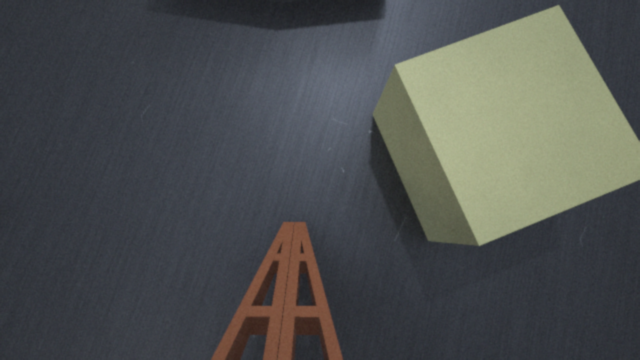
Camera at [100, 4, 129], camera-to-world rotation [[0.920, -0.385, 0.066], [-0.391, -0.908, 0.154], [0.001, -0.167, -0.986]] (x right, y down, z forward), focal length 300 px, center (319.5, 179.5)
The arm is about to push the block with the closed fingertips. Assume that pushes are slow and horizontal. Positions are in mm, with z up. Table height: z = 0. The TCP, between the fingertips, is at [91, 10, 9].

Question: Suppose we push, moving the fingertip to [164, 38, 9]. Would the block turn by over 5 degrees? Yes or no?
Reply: Yes
